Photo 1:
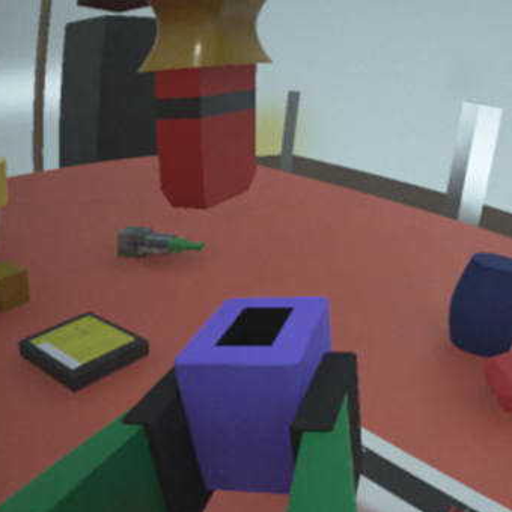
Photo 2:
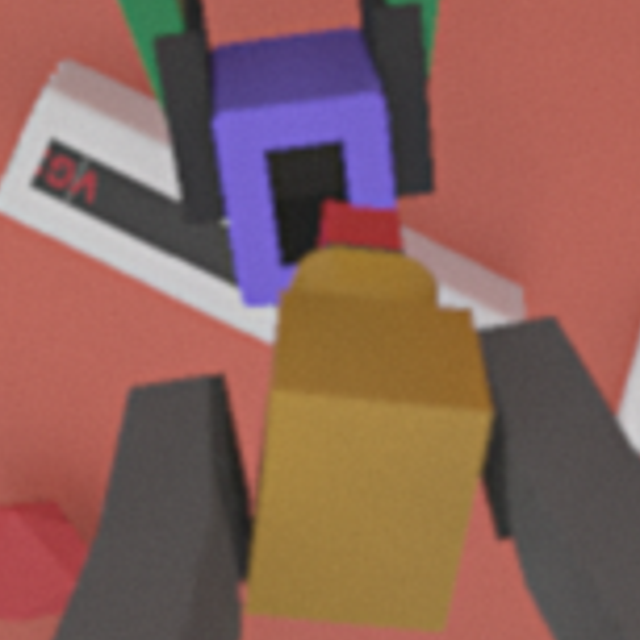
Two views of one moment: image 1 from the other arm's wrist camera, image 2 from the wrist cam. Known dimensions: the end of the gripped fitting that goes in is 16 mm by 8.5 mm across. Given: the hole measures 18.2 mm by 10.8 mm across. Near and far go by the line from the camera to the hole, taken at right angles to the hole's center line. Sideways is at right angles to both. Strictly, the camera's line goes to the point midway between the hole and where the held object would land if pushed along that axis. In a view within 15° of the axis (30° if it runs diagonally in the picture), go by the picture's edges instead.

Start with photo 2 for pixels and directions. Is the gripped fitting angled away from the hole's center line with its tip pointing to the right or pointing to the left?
right
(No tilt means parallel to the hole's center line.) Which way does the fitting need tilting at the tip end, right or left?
Left
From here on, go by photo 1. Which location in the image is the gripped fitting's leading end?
[211, 198]
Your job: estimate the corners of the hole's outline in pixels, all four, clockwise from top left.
[244, 307], [295, 306], [271, 346], [213, 346]
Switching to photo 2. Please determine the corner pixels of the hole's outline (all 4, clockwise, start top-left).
[263, 149], [343, 139], [357, 258], [279, 268]
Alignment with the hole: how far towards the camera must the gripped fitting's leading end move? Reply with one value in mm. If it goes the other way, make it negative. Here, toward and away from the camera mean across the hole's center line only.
-4.6
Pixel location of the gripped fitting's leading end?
[353, 256]
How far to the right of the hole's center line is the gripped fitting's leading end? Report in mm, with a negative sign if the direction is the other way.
4.1
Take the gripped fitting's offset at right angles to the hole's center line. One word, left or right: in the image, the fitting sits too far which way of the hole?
right
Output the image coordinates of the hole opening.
[311, 205]
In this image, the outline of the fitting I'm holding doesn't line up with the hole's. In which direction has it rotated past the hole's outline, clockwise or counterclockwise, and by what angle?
Clockwise, 13°.
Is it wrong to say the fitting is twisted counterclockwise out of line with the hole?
Yes
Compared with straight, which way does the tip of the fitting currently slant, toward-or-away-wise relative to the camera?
Away from the camera
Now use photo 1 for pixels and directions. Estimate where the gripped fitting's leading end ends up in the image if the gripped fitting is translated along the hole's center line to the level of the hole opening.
[229, 336]
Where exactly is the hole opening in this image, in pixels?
[256, 325]
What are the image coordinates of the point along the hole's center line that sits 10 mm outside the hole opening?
[250, 274]
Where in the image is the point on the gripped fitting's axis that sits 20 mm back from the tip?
[207, 78]
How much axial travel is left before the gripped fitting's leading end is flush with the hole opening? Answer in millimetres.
25.1 mm
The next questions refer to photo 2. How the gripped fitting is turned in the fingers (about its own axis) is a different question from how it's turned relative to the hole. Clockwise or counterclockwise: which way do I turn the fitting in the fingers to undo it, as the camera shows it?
counterclockwise
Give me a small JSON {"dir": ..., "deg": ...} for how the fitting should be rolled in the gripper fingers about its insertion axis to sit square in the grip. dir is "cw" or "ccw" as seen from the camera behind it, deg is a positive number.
{"dir": "ccw", "deg": 16}
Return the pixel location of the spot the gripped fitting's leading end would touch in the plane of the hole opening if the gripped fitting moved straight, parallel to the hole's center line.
[335, 169]
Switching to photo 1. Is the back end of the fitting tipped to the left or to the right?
right
